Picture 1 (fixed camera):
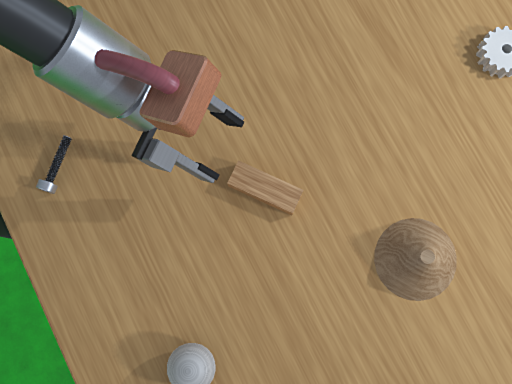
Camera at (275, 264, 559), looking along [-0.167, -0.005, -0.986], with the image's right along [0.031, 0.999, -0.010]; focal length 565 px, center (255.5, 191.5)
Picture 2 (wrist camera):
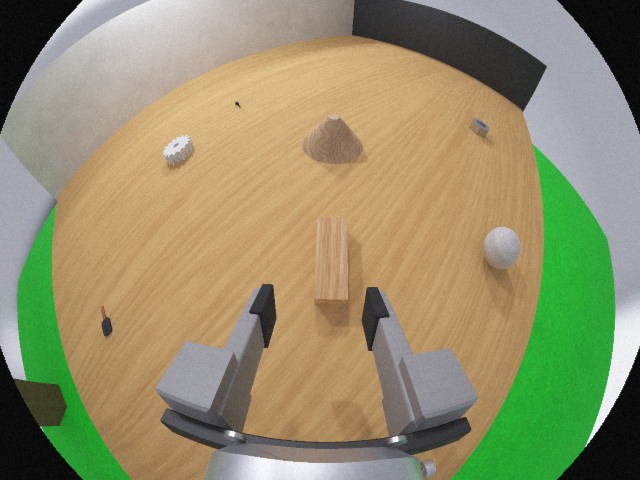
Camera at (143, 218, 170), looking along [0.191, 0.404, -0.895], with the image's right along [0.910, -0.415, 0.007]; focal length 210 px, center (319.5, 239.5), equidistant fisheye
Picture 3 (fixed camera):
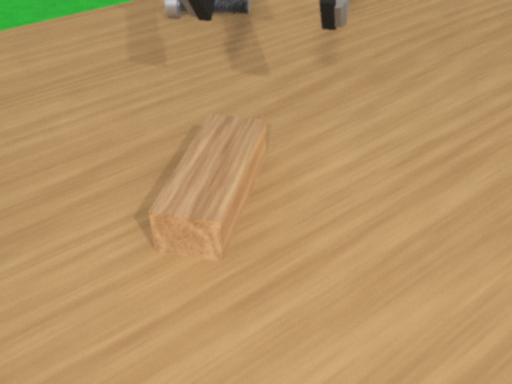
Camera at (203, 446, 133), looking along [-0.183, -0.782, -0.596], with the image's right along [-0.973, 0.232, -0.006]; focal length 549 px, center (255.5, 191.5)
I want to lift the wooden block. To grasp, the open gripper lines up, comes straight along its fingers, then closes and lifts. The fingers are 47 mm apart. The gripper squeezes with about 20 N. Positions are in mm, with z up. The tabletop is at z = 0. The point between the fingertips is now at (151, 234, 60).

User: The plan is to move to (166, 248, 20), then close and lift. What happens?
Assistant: It's held firmly, and lifts cleanly.

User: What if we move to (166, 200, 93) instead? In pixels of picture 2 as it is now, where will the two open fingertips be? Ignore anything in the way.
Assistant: (332, 353) and (448, 342)

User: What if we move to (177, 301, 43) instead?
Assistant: (283, 207) and (346, 209)

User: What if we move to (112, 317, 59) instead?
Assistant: (192, 212) and (249, 211)

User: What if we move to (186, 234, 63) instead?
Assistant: (335, 275) and (416, 274)

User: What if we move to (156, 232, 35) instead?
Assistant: (291, 308) and (364, 309)

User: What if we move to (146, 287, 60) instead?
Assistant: (241, 226) and (314, 227)

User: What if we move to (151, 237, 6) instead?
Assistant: (287, 309) and (347, 311)

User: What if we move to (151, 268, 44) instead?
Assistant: (262, 258) and (334, 261)
